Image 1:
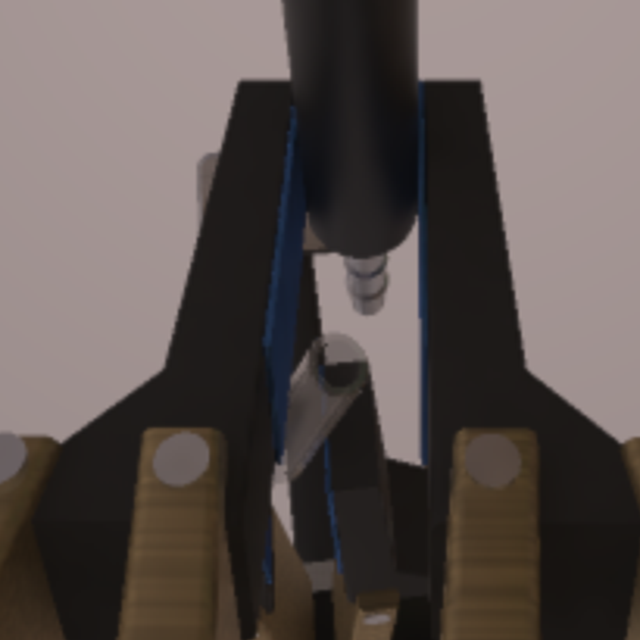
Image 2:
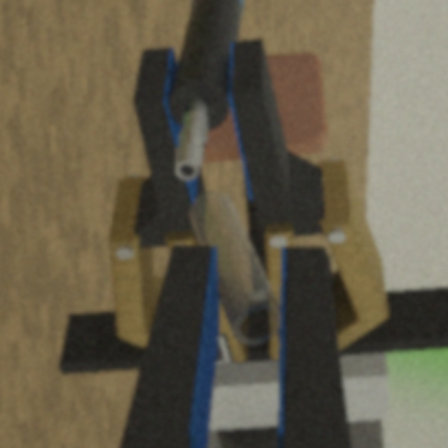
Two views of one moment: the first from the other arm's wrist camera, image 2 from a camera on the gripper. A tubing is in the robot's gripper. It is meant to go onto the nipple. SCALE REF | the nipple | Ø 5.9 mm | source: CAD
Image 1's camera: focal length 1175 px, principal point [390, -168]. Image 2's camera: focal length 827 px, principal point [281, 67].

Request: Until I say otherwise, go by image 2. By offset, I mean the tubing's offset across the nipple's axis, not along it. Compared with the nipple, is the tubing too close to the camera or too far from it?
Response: Too far
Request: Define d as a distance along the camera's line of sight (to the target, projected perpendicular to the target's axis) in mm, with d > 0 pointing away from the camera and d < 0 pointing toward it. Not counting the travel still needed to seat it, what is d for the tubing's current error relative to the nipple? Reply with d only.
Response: 6.2
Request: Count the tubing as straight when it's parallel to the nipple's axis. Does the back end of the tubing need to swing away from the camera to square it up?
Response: Yes
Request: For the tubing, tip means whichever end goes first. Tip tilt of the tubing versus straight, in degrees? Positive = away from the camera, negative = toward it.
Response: +6°
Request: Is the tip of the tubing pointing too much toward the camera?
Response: No
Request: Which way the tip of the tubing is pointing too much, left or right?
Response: It points too much to the left.
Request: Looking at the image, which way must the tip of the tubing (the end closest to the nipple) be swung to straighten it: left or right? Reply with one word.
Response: right
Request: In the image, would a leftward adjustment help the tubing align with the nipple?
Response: Yes
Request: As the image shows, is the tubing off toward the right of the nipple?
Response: Yes
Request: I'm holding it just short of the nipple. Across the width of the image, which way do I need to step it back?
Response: To the left.
